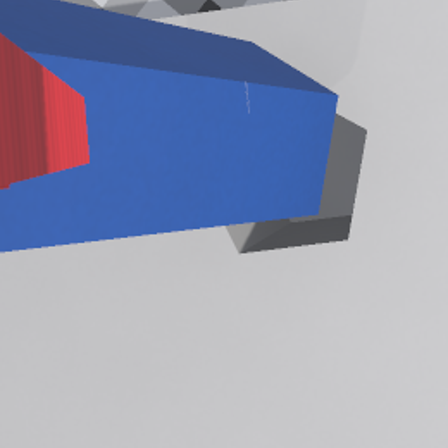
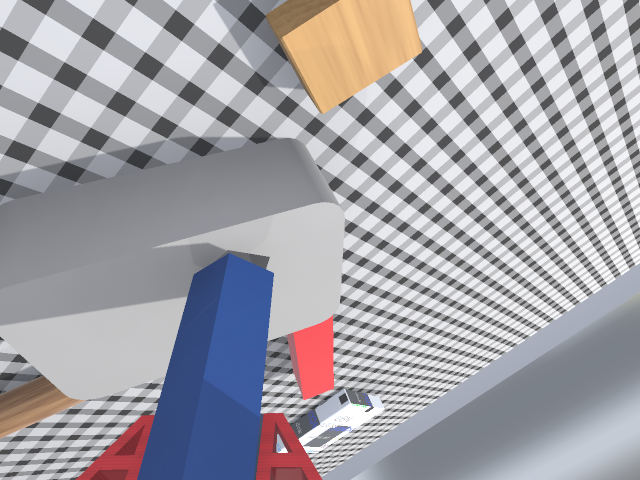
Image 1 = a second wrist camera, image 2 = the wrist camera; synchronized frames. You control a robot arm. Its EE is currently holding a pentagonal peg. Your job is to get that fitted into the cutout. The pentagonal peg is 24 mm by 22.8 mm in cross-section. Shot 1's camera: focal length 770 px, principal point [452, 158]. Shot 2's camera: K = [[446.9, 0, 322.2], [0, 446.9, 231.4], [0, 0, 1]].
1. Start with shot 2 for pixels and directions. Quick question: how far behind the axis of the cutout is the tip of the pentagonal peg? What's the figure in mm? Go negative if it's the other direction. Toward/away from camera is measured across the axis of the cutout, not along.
-4
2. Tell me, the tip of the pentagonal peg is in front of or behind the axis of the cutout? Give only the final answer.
In front
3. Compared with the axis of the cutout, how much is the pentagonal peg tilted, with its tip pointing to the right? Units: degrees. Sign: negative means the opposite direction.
+20.3
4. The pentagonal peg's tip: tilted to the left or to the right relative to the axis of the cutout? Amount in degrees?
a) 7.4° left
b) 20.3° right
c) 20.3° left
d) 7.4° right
b
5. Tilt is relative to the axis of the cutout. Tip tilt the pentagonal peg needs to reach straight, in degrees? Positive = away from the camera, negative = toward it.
-7.5°
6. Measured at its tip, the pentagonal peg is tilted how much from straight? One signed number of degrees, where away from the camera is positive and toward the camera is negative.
+7.5°
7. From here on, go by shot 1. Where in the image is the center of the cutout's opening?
[282, 171]
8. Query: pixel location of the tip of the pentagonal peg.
[266, 139]
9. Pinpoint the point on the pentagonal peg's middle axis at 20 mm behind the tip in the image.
[147, 135]
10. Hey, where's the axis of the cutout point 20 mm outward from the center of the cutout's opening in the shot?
[234, 186]
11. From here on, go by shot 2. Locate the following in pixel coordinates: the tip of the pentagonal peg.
[236, 279]
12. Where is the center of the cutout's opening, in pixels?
[234, 275]
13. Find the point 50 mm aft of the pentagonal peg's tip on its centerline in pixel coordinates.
[206, 448]
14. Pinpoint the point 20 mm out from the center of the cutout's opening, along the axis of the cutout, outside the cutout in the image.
[250, 327]
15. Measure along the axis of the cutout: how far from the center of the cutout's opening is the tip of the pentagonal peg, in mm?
5 mm
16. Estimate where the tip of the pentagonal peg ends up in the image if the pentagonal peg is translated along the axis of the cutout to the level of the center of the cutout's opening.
[232, 266]
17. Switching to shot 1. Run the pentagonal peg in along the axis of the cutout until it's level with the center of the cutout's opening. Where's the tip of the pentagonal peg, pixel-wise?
[277, 138]
